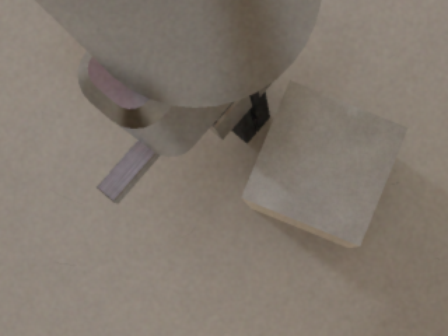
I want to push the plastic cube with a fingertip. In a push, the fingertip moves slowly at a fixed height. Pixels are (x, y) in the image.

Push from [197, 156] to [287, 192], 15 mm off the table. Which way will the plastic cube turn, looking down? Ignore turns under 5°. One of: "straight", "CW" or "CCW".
CCW
